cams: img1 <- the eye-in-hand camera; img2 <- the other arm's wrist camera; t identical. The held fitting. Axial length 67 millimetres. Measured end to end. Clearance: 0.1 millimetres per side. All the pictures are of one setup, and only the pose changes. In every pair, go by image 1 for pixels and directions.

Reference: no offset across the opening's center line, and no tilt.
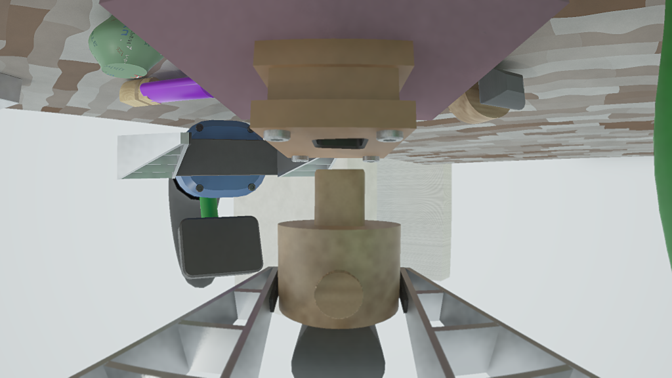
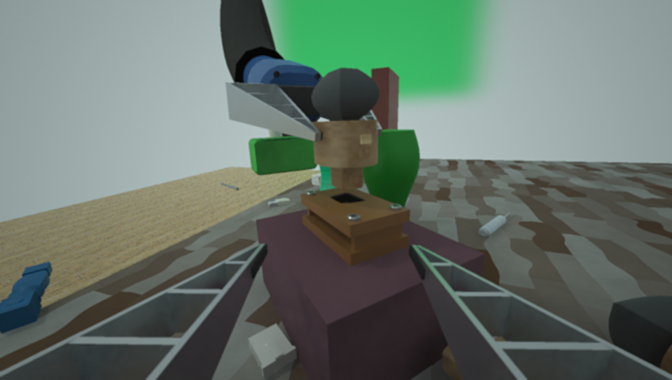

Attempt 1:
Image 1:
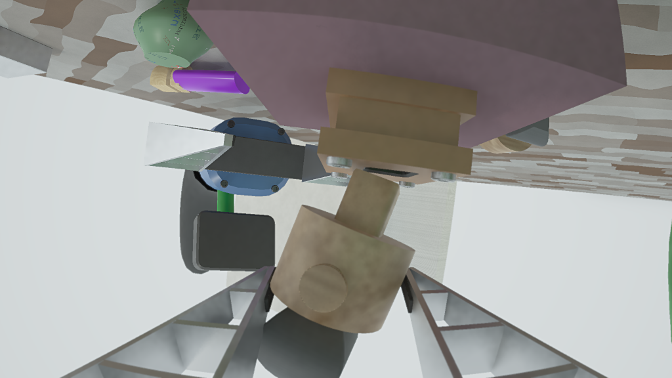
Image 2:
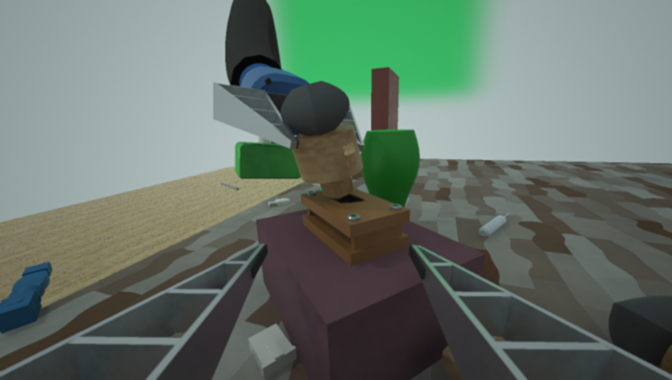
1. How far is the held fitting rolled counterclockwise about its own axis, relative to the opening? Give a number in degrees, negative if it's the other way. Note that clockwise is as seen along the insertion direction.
+11

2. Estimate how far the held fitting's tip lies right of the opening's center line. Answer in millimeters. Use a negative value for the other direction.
-2.6

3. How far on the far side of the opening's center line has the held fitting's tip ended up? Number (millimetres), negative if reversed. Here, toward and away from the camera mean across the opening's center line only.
-5.7
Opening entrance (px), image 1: (388, 172)
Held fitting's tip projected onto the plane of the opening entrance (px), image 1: (380, 169)

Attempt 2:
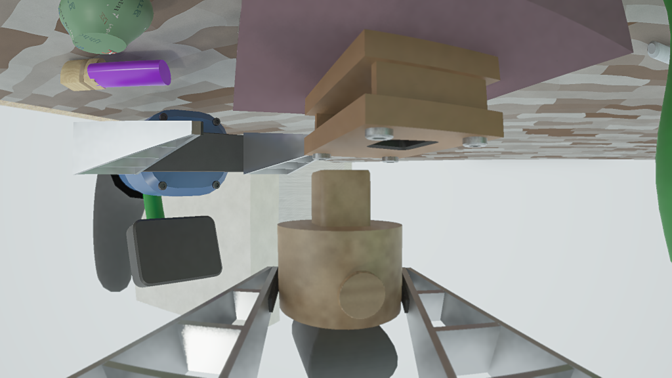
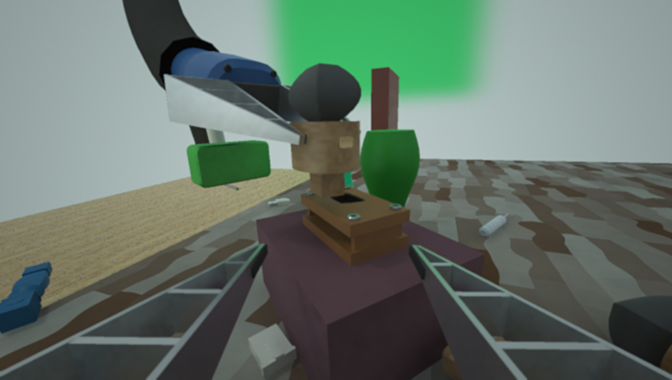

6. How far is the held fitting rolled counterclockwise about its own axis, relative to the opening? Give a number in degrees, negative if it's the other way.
+2

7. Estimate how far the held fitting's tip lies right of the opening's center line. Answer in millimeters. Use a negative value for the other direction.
-17.9
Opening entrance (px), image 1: (399, 144)
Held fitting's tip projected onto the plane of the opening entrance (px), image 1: (338, 144)

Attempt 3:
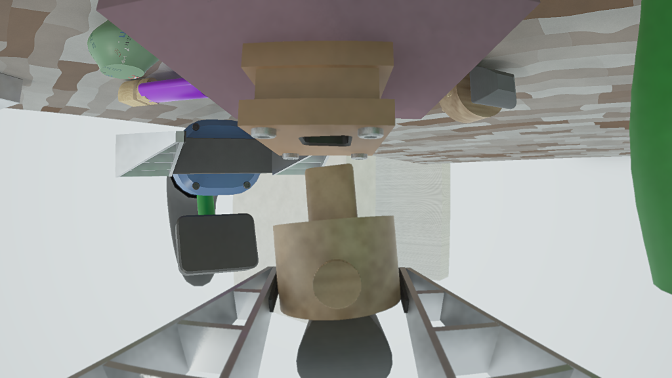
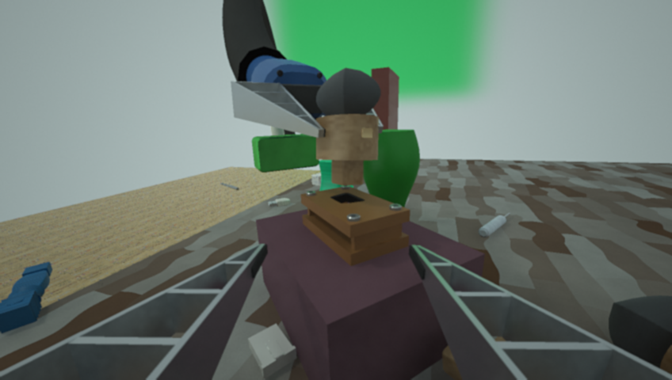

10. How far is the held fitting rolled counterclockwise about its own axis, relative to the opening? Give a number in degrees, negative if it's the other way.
0

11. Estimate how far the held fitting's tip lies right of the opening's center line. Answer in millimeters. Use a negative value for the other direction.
+1.1

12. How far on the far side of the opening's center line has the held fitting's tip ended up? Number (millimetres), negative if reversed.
-1.7
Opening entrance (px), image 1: (325, 141)
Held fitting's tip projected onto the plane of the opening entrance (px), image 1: (329, 140)

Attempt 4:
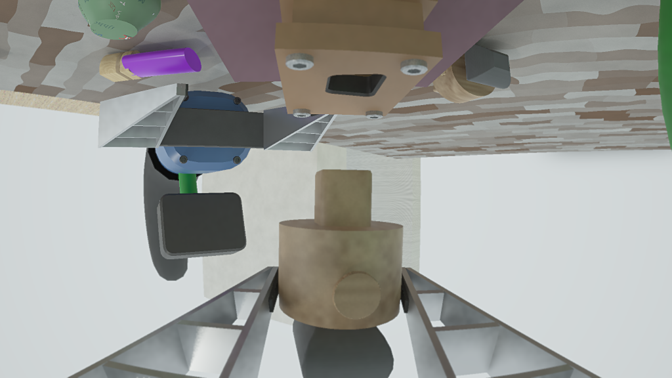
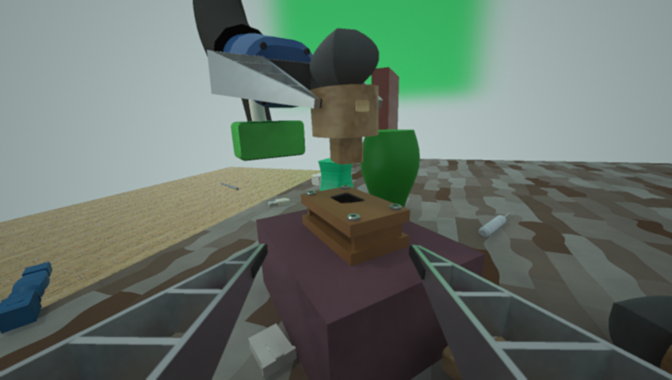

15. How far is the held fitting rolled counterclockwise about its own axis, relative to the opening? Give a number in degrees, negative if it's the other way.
-6

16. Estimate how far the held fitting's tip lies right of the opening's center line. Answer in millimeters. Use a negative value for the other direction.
-3.5

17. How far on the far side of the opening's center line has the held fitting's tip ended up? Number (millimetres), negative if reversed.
+4.8
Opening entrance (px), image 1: (353, 85)
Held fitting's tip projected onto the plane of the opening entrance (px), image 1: (341, 90)

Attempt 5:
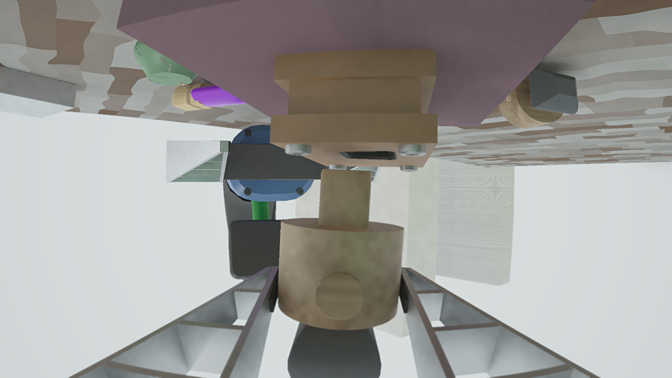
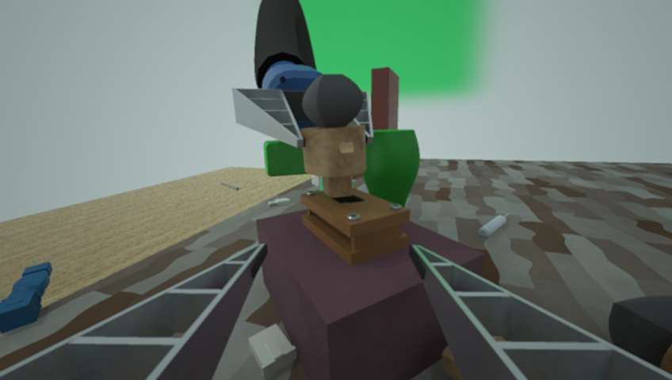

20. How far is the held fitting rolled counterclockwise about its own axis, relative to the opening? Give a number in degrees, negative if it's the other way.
-10

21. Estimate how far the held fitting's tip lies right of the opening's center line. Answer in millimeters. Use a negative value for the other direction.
-6.7

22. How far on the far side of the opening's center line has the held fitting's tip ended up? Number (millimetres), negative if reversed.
+1.1
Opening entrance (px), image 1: (369, 155)
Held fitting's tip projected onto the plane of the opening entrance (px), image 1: (346, 155)
